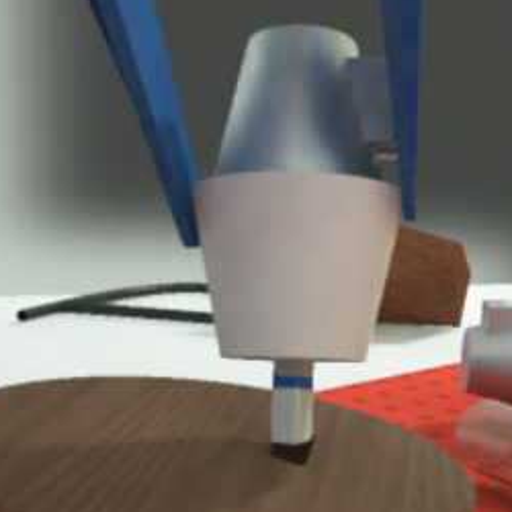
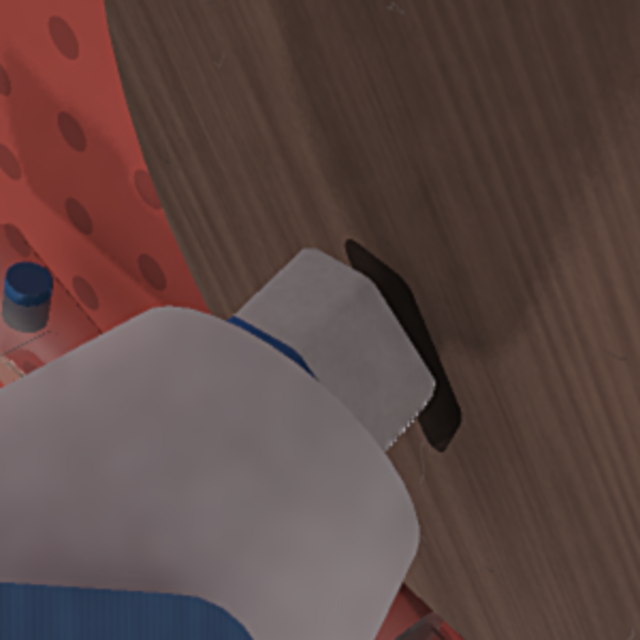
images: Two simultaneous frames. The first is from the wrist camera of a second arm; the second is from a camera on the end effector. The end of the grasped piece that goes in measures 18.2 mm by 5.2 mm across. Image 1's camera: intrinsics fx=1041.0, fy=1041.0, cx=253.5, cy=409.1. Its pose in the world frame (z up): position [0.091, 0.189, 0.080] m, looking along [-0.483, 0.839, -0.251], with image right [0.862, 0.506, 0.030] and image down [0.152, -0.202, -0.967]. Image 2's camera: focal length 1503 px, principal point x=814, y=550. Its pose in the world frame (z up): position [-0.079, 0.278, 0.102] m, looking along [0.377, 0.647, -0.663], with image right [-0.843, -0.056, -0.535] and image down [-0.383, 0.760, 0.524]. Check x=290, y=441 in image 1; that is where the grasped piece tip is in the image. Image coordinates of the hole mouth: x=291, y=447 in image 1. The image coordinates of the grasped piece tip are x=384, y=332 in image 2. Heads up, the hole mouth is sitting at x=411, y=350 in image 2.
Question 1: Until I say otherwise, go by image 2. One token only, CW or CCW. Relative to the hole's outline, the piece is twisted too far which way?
CW

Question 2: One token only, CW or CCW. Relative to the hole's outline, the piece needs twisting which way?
CCW

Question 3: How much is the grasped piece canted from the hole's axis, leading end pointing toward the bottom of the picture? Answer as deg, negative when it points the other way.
-15

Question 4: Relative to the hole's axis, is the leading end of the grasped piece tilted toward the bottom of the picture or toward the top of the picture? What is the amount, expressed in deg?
15° up

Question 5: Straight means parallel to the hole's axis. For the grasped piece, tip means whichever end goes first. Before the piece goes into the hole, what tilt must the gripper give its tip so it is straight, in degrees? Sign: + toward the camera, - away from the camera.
+2°

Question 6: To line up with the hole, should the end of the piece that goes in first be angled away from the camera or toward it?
toward
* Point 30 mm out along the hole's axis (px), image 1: x=312, y=284
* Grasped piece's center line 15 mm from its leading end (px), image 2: x=272, y=451
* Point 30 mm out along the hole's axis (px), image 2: x=101, y=526
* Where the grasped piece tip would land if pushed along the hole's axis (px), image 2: x=401, y=323
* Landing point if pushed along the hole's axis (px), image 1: x=289, y=450
